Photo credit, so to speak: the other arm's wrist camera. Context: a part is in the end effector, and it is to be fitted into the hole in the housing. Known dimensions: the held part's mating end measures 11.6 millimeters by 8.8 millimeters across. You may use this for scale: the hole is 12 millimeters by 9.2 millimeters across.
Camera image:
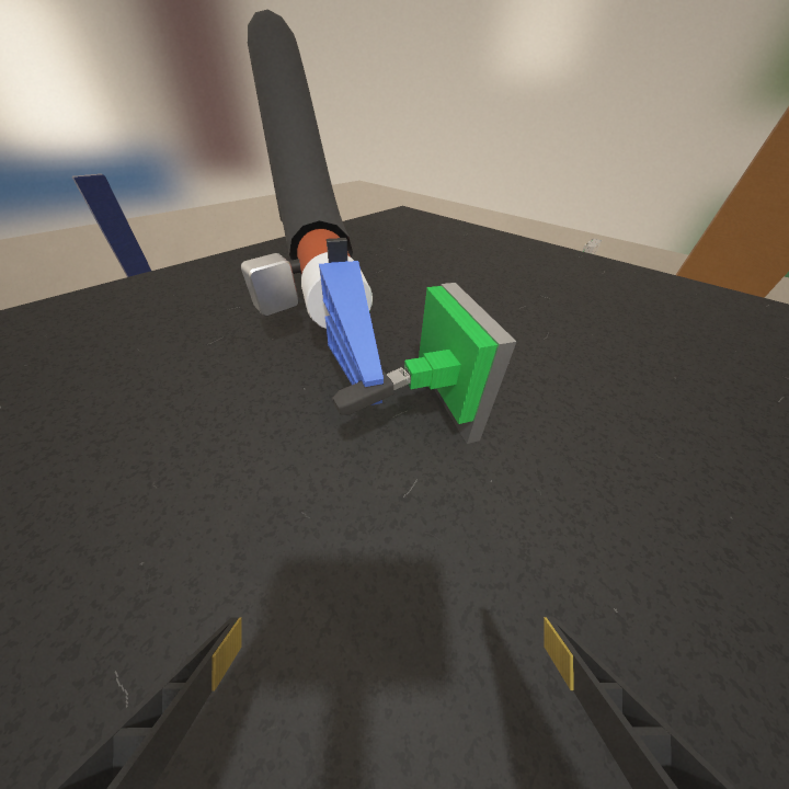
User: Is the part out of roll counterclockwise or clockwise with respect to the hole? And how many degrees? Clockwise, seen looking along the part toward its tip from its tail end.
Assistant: Hard to tell from this view: somewhere between 13 deg clockwise and 20 deg counterclockwise. A closer look or another angle would help.

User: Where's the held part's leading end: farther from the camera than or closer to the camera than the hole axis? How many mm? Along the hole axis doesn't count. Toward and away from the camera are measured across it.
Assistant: Unclear from this view: somewhere between 12 mm closer and 0 mm. A closer look or another angle would help.

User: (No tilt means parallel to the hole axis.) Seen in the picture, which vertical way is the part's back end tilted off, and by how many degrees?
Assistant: Down, 13°

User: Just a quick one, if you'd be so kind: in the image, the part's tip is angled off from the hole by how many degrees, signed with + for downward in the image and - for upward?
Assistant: -13°
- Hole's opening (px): (407, 374)
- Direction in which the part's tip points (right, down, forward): [0.86, -0.40, 0.32]
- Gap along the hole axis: 3 mm
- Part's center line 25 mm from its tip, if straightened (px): (373, 380)
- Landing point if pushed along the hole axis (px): (409, 374)
